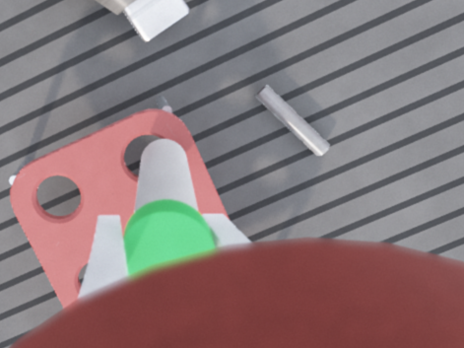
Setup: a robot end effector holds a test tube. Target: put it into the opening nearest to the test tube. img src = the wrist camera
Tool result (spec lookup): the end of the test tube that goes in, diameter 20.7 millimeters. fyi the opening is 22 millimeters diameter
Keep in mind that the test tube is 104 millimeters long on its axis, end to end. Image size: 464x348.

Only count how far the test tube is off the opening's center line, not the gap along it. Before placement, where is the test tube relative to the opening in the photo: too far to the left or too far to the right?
It's too far to the right.
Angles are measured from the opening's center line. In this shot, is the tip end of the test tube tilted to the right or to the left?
It's tilted to the right.
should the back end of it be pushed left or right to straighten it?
right
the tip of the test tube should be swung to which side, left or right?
left
